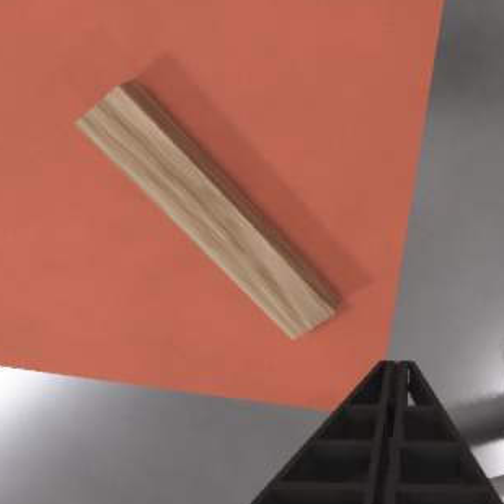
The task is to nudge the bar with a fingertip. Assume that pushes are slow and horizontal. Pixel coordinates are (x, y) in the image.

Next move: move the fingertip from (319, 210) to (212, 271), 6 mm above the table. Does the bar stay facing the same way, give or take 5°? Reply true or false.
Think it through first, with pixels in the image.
In the image, it goes mostly left.
The center of mass is at (219, 219).
The push's line passes below the center of mass.
Pushing left, below the center of mass, turns it clockwise.
Answer: false
